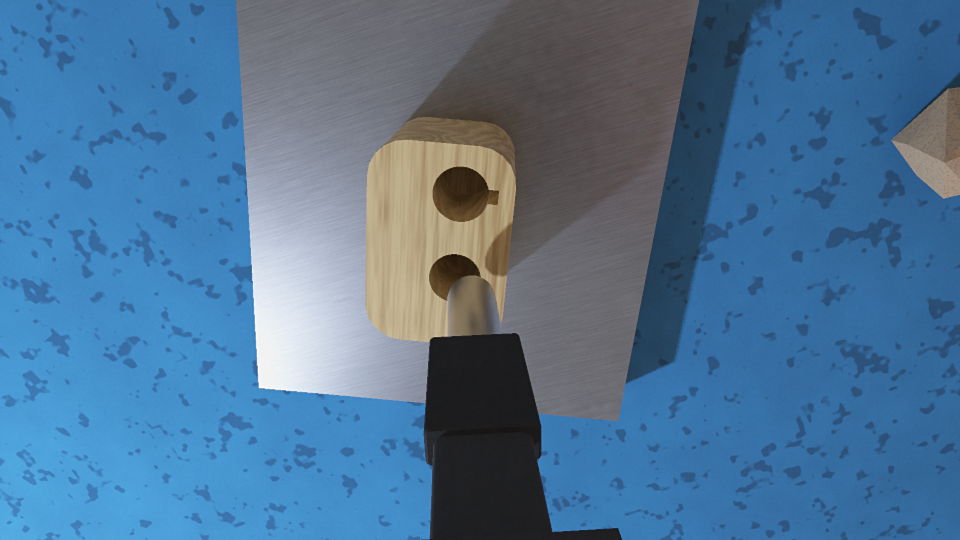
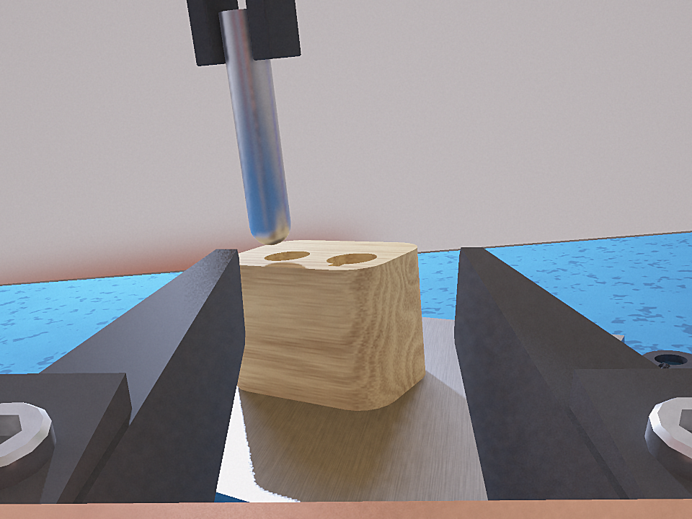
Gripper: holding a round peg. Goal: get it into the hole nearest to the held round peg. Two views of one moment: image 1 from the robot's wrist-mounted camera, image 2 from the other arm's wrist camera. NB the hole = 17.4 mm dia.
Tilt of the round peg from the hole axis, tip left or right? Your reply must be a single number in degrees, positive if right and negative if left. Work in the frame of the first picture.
-5
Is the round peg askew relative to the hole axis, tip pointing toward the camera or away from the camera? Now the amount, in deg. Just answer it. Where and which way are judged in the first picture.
Away, 3°
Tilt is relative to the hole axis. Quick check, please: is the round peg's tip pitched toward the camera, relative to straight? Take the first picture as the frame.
No
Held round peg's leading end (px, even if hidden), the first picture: [470, 290]
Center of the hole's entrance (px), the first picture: [454, 278]
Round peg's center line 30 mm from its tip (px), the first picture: [474, 329]
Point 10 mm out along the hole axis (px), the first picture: [452, 290]
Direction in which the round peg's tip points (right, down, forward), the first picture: [-0.05, -0.33, 0.94]
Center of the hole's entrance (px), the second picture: [287, 255]
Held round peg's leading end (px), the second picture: [272, 244]
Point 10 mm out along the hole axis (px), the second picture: [284, 229]
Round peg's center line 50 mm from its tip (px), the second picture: [254, 106]
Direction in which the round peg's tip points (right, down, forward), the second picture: [0.10, 0.95, 0.30]
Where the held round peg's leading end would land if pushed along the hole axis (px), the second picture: [274, 259]
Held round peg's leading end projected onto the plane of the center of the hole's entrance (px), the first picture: [471, 284]
